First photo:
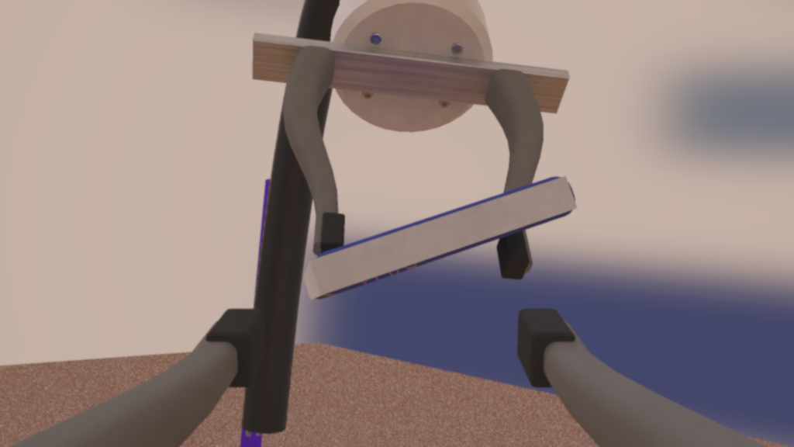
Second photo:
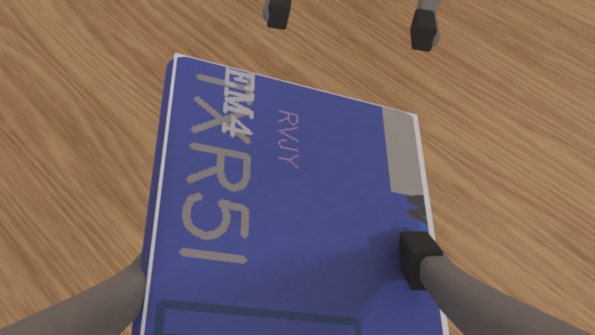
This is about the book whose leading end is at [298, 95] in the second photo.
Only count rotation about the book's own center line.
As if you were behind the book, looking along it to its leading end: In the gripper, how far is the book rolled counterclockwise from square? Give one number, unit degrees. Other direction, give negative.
-23
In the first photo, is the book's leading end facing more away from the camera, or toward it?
toward
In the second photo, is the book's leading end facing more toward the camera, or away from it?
away
